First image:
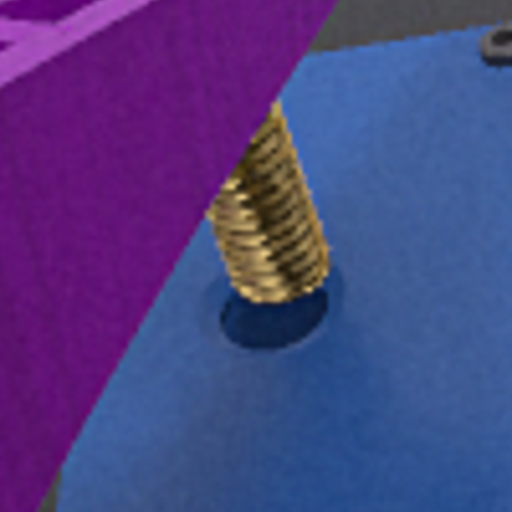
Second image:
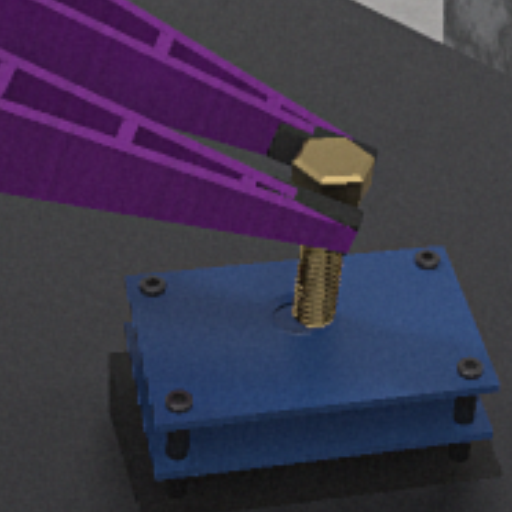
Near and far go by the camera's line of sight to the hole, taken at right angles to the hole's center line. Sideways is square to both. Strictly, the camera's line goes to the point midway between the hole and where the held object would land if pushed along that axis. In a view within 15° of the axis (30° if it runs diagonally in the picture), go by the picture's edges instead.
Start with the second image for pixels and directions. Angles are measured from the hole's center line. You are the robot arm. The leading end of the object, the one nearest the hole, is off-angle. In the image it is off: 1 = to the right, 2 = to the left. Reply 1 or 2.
2
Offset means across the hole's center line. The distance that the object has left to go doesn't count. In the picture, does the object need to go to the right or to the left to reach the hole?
It needs to go to the left.
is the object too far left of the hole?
no
